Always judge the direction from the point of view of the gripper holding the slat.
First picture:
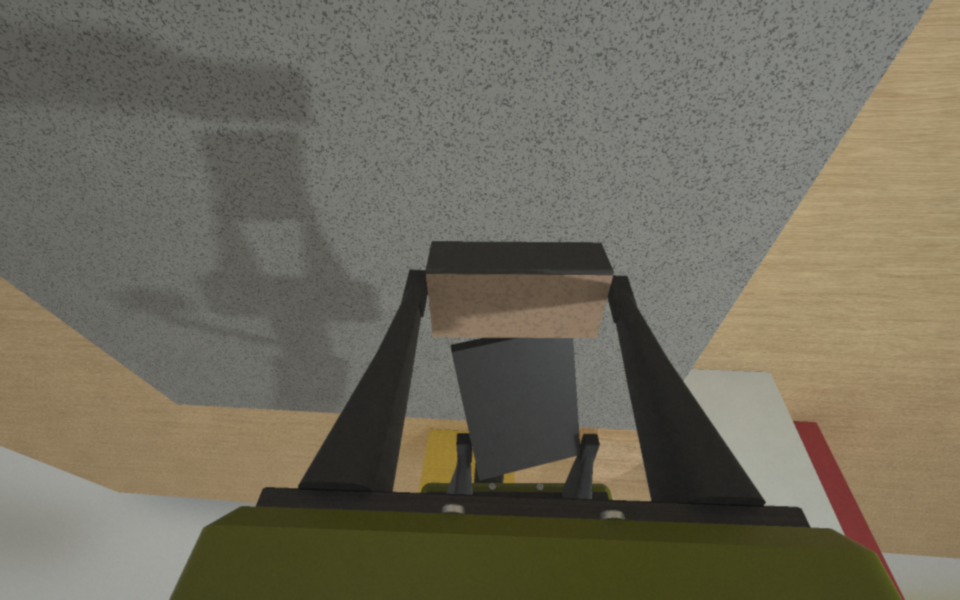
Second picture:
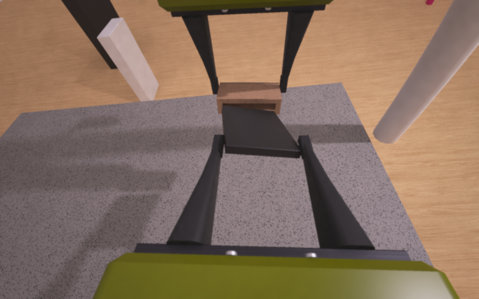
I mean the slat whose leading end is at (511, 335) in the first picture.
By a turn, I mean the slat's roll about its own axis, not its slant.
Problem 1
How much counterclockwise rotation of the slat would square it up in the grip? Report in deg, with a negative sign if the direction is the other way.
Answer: 10
